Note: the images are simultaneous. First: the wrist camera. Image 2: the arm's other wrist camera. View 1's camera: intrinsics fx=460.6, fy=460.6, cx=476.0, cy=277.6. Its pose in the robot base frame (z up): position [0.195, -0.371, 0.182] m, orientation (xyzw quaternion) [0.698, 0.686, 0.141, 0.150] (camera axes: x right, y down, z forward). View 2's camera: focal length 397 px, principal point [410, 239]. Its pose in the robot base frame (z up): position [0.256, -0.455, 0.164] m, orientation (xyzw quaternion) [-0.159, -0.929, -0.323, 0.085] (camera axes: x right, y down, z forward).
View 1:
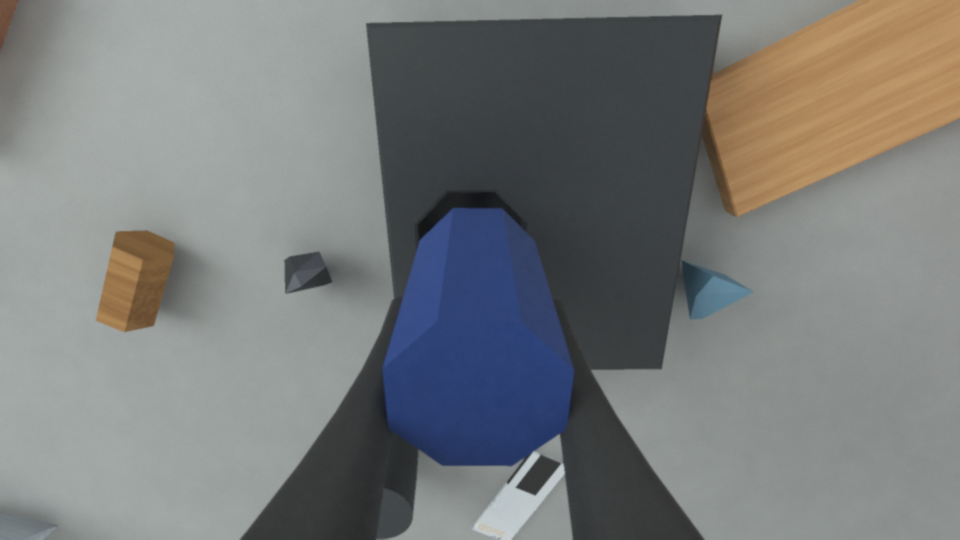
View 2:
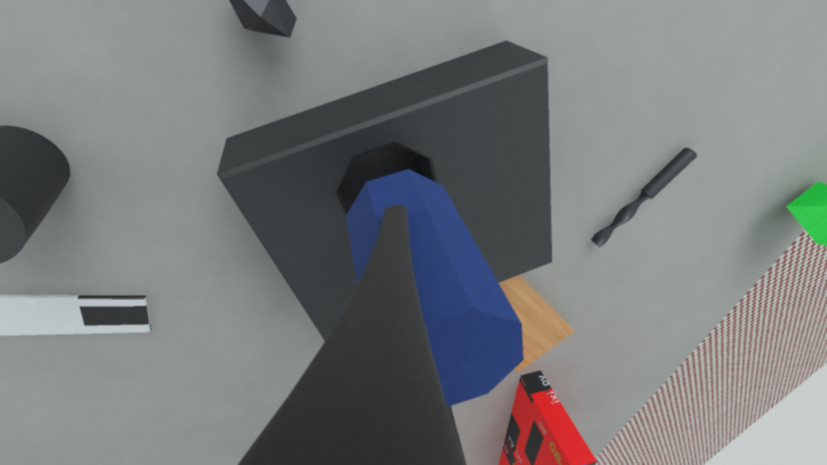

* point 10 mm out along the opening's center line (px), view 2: [395, 206]
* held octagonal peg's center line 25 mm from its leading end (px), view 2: [415, 262]
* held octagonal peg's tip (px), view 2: [399, 217]
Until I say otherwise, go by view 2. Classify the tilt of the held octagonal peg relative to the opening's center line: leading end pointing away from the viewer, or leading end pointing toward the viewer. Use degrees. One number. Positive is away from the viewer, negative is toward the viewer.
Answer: 0
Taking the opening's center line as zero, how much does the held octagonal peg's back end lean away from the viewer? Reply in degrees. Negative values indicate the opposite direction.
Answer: 0
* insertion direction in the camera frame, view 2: [-0.26, -0.57, 0.78]
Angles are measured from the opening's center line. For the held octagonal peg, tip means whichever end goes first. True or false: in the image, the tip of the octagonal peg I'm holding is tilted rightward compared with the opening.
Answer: True
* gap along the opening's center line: 14.7 mm
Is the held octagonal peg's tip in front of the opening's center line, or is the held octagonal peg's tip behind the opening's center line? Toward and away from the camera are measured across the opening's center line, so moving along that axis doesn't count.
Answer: behind
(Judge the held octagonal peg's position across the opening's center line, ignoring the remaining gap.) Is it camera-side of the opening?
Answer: No.
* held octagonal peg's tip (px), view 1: [477, 262]
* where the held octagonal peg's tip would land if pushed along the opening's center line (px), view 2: [390, 197]
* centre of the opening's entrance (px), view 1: [472, 246]
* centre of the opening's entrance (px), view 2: [389, 193]
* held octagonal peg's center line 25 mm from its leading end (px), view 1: [477, 301]
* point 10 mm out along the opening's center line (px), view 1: [472, 257]
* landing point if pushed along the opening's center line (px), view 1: [477, 246]
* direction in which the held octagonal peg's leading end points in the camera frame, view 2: [-0.22, -0.59, 0.77]
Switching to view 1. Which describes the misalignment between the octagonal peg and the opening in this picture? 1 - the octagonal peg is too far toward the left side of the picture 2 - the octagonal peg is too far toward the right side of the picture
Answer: 2
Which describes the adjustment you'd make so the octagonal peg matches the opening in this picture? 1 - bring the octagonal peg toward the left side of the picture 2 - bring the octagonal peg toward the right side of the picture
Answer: 1
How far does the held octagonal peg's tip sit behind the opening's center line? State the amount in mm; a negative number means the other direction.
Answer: -0.1
